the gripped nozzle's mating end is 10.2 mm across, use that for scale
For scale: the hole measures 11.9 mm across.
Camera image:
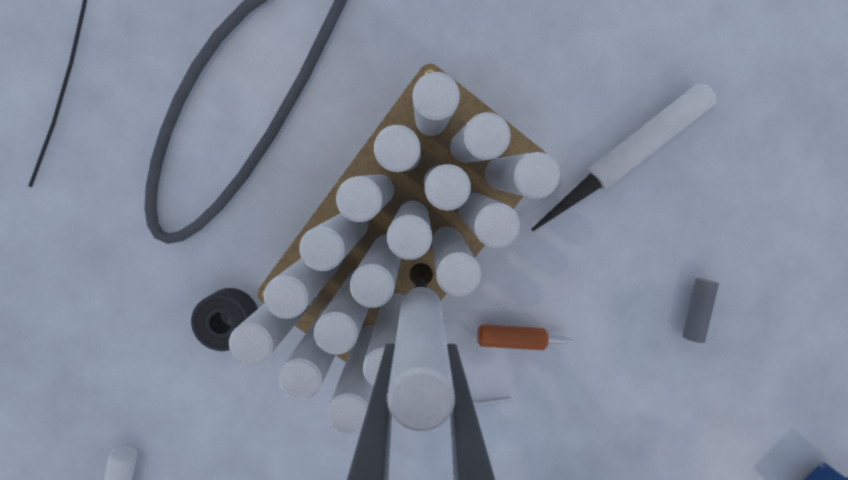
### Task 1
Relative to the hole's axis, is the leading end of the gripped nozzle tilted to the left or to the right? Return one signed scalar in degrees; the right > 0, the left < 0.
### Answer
0

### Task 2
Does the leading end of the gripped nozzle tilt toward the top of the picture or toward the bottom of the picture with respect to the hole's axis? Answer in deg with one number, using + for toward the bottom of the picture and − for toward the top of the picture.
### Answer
0

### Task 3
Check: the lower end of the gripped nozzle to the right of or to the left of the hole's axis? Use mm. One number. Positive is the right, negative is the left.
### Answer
0

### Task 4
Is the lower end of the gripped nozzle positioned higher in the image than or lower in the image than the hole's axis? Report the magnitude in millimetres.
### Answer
0 mm
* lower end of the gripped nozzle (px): (421, 278)
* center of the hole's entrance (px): (421, 274)
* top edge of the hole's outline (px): (421, 262)
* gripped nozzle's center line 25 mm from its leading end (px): (421, 292)
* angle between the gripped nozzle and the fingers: 25°

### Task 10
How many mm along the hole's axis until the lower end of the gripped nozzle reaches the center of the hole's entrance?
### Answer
Unclear from nearly end-on: about 0 to 20 mm. A side view would settle it.
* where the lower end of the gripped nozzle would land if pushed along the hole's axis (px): (421, 273)
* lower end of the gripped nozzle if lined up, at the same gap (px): (421, 279)
